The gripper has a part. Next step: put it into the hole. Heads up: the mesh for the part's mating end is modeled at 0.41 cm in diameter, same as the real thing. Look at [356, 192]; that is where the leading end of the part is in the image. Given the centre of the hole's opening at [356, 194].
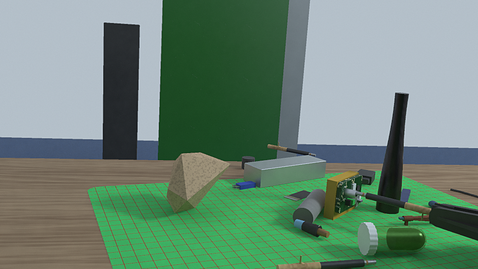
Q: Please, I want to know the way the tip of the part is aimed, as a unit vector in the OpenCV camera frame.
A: [-0.79, -0.17, 0.60]
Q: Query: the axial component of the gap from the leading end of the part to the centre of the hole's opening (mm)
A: 0.3
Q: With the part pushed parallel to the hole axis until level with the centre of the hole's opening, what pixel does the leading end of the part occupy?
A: [355, 192]
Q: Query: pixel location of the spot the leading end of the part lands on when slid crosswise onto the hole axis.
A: [356, 194]
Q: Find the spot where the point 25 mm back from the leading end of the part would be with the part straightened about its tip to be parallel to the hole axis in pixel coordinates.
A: [377, 198]
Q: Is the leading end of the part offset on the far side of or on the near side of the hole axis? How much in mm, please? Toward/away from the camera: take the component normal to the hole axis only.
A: Unclear from this view: probably between 5.0 mm to the near side and 7.0 mm to the far side. I'd look again from closer, or from another side.
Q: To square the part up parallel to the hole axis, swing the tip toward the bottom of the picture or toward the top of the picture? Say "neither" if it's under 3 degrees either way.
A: neither
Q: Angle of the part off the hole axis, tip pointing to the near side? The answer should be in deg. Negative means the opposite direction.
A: 0
